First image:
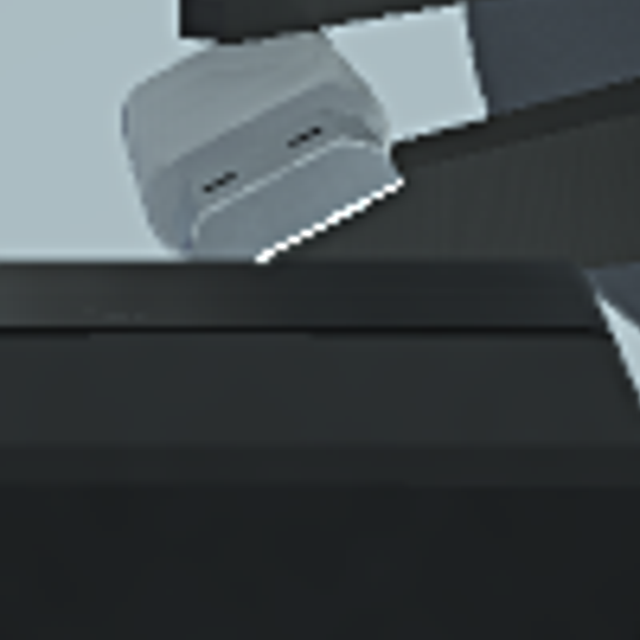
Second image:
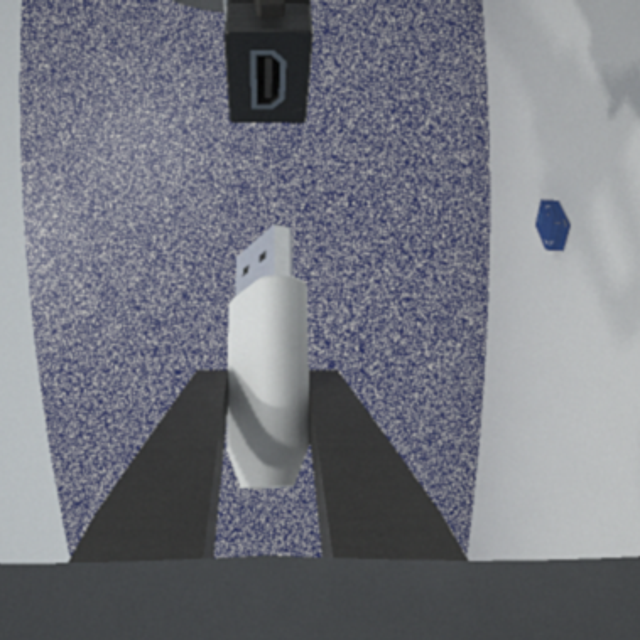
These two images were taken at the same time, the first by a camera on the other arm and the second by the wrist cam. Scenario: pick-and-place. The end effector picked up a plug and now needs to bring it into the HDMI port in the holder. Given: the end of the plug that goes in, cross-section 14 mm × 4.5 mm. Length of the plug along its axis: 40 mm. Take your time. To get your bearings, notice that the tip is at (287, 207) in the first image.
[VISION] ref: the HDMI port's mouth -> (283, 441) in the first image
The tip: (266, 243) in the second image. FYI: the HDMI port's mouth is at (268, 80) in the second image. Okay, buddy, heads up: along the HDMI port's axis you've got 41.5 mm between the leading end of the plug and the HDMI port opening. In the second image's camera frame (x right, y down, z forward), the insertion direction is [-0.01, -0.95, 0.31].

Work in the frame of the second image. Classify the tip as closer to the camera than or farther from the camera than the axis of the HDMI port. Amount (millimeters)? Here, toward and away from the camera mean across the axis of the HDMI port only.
0 mm
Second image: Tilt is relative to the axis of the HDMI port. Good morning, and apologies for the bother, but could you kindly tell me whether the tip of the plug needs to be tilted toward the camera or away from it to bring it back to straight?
Away
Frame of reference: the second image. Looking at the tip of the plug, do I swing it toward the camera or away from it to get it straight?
Away
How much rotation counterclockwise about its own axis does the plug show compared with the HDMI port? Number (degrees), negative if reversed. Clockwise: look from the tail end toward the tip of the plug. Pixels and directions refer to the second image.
-27
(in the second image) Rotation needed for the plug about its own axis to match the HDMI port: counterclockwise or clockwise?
counterclockwise
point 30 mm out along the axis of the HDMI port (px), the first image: (285, 256)
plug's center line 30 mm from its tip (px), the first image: (233, 105)
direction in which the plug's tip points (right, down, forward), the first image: [0.13, 0.38, -0.92]
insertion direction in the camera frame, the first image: [0.00, 0.38, -0.93]
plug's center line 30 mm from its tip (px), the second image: (266, 422)
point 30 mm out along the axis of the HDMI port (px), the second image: (267, 190)
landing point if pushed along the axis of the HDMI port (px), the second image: (267, 80)
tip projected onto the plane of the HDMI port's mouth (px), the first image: (285, 444)
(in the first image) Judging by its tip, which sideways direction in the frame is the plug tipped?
Right
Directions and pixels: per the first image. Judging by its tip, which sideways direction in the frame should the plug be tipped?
Left
